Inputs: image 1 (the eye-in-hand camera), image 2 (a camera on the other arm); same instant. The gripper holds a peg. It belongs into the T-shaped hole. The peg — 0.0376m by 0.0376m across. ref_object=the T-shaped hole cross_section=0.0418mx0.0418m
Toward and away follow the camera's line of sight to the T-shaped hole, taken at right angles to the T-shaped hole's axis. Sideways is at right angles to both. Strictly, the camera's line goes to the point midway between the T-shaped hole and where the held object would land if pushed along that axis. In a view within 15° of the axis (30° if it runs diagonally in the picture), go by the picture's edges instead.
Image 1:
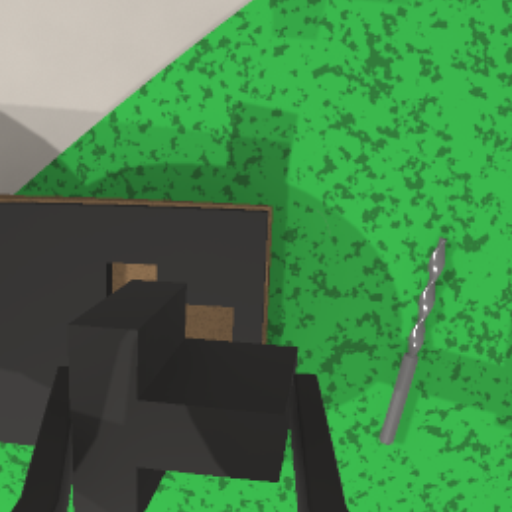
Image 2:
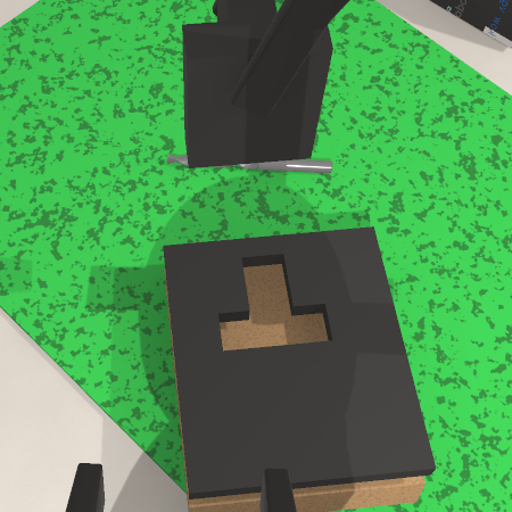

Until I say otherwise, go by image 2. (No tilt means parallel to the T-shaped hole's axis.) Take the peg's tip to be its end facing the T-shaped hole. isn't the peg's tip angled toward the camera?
no
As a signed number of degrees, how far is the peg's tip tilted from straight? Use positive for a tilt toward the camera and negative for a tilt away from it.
-2°
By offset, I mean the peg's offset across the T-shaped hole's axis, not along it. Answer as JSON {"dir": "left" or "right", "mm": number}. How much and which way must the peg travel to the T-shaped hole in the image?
{"dir": "right", "mm": 16}
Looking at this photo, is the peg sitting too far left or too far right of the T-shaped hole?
It's sitting too far left.
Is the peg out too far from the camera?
Yes
